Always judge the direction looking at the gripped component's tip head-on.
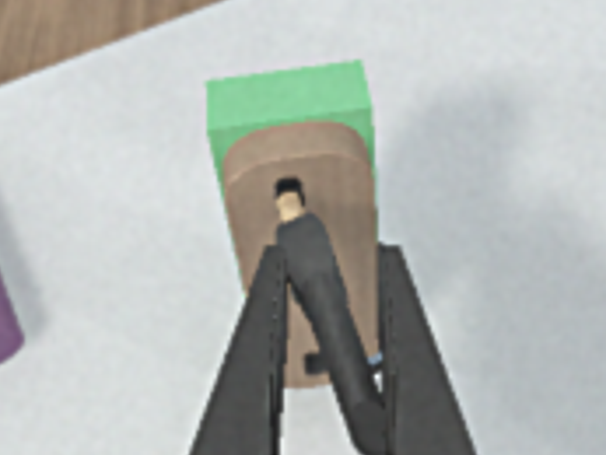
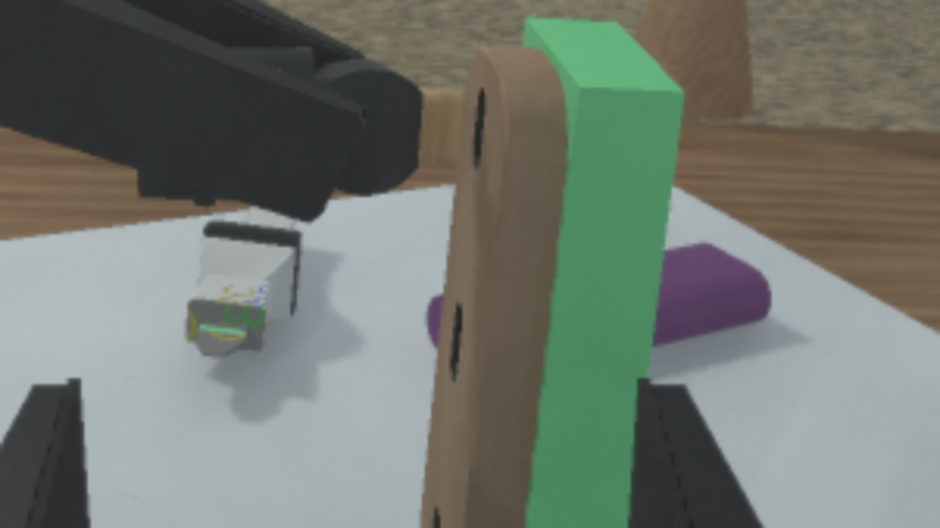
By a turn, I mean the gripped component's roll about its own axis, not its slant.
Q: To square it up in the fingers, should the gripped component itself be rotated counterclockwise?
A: Yes
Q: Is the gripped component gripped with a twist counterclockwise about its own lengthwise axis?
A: No
